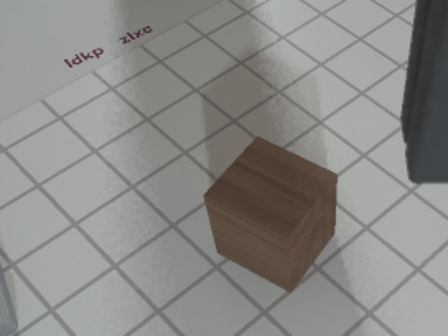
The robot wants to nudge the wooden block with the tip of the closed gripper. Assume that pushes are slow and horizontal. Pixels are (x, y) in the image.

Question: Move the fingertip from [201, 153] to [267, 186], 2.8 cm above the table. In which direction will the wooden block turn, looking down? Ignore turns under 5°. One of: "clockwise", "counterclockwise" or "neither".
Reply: clockwise
